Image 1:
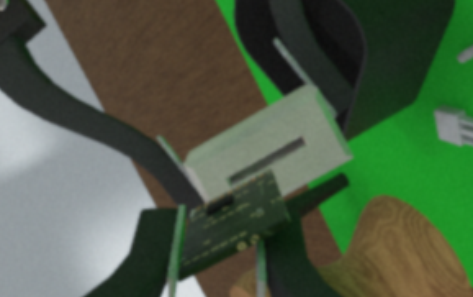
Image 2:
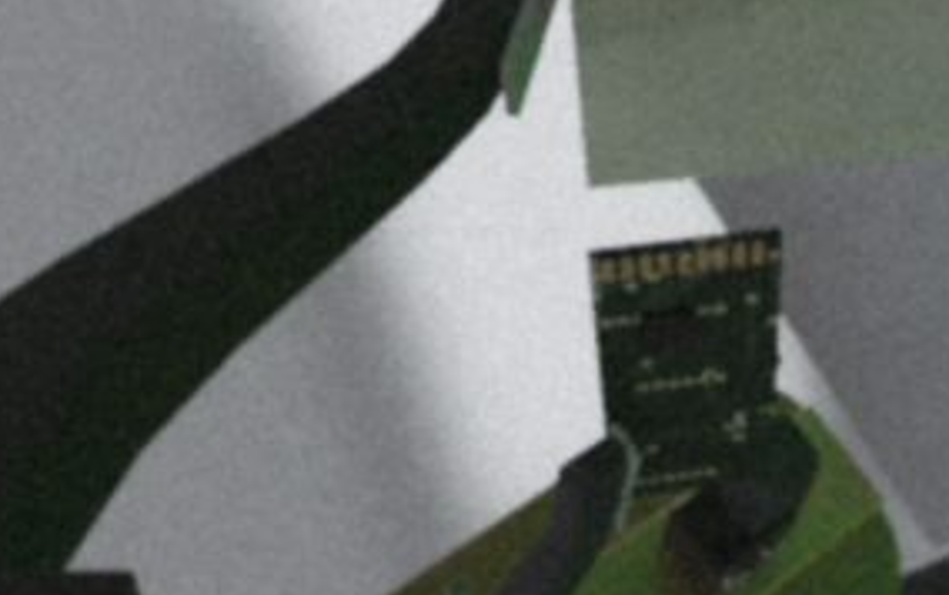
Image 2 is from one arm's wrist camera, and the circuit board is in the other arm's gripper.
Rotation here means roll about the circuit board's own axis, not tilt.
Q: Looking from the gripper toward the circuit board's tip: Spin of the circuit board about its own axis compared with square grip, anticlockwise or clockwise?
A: Anticlockwise
